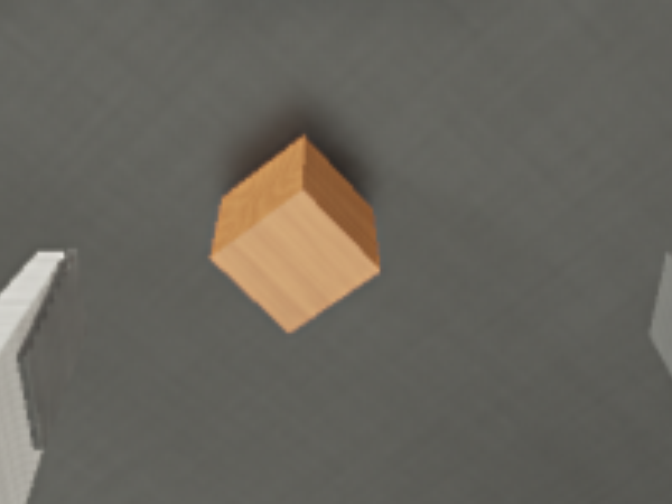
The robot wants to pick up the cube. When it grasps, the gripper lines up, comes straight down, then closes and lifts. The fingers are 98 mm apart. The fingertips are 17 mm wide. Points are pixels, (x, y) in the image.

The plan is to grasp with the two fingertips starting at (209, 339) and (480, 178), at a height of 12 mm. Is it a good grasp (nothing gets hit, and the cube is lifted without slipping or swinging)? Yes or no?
Yes
